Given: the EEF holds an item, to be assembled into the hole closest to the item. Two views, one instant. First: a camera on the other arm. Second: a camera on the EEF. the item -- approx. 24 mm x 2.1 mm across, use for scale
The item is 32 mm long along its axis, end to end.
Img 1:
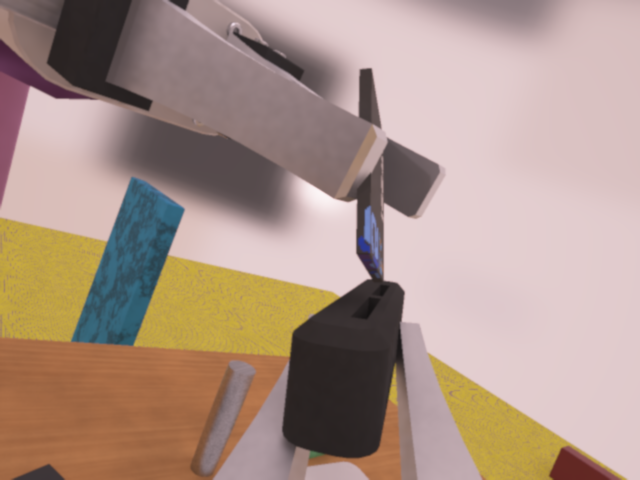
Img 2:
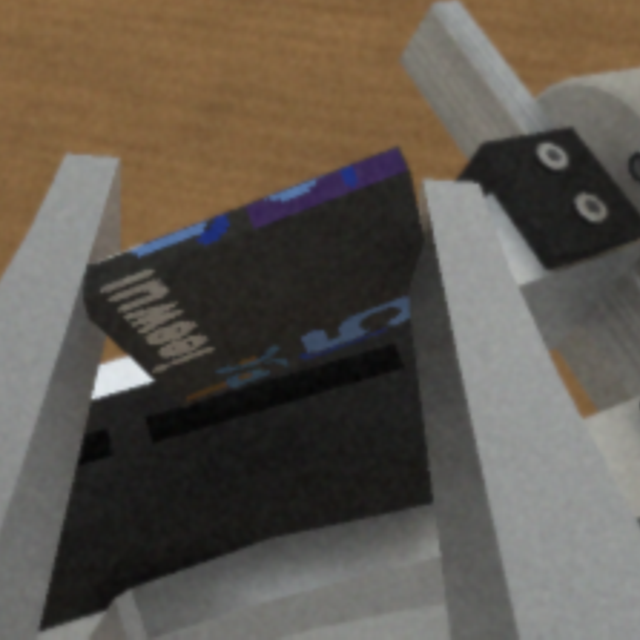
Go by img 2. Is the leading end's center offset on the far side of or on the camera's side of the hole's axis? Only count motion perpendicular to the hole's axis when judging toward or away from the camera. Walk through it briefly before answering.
Img 2: leading end at (305, 348), hole at (276, 392)
Img 1: leading end at (371, 270), hole at (368, 306)
Let g be the gap along the axis, d the offset away from img 2's camera, and s the offset to the right in img 2
s ≈ 2.2 mm
In img 2 it looks 3.9 mm out along the axis: 0.41 g + 0.91 d - 0.02 s = 3.9
In img 1 it looks 6.1 mm out along the axis: 0.99 g - 0.08 d - 0.14 s = 6.1
Solving: g = 6.6 mm, d = 1.4 mm
=> far side
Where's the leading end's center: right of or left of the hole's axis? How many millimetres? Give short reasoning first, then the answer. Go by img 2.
Leading end at (305, 348), hole at (276, 392)
Gap along the axis ≈ 6.6 mm
Pushed straight in, it lands at (302, 381)
Its miss has a component of 24.4 px right
Scale that way ≈ 10.96 px/mm
Offset = 24.4 / 10.96 = 2.2 mm
=> 2.2 mm right
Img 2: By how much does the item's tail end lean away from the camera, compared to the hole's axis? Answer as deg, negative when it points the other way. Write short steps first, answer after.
Leading end at (305, 348)
30 mm back along its center line: (241, 233)
If it were straight, that would be at (328, 151)
The difference has a component of 82.2 px towards the camera
At about 12.35 px/mm, that's 82.2 / 12.35 = 6.7 mm
Its tail end leans asin(6.7 / 30) = 13° that way, so its leading end points away from the camera
=> -13
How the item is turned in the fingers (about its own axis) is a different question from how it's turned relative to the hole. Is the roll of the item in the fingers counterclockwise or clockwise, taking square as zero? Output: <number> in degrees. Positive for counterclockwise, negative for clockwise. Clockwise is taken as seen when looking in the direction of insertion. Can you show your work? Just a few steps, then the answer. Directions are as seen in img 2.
Across its leading end, its midline runs from (179, 396) to (433, 300)
Square in the fingers, that would run from (174, 343) to (445, 353)
So it's rolled about 22° counterclockwise
=> +22
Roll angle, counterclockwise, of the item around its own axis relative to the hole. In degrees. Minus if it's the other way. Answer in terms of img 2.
-1
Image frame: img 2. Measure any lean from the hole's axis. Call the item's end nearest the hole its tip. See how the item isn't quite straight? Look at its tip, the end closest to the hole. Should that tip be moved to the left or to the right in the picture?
Left
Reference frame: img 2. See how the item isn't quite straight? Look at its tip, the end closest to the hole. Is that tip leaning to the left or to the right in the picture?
Right
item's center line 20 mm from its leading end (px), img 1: (372, 165)
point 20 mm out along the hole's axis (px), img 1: (380, 195)
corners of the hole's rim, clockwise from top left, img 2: (144, 416), (394, 343), (405, 367), (152, 443)
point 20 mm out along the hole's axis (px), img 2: (285, 282)
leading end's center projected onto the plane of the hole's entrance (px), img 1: (367, 308)
